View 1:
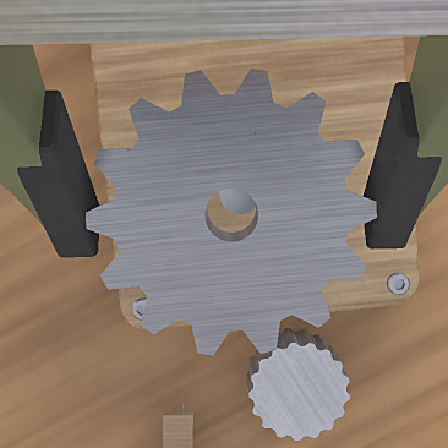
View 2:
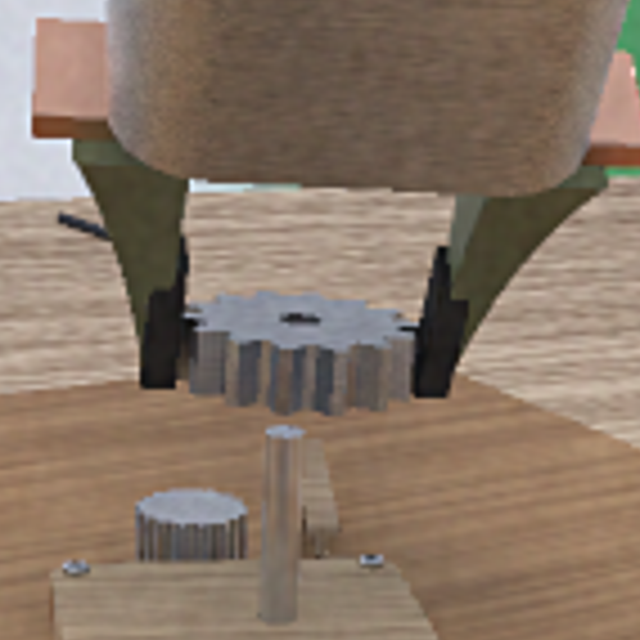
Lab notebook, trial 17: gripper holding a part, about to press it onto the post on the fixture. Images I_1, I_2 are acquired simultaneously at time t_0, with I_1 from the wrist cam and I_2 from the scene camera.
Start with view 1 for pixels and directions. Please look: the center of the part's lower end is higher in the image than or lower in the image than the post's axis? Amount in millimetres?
Lower, 2 mm
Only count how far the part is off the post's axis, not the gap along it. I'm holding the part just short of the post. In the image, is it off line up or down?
down
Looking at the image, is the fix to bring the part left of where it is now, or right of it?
The fix is to bring it right.
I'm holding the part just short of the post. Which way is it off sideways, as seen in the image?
Left.
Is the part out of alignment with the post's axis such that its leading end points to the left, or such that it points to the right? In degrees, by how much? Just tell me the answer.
Right, 1 degree
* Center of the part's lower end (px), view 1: [231, 208]
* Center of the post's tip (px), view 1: [240, 193]
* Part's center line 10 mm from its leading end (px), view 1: [231, 213]
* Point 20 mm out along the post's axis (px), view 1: [244, 202]
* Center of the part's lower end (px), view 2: [296, 382]
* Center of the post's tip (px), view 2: [285, 431]
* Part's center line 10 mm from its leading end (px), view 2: [299, 332]
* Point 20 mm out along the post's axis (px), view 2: [289, 332]
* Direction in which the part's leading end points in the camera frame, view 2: [-0.08, 0.96, 0.26]
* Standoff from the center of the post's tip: 9 mm
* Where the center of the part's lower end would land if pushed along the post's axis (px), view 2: [294, 429]
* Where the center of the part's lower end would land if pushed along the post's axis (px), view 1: [230, 203]
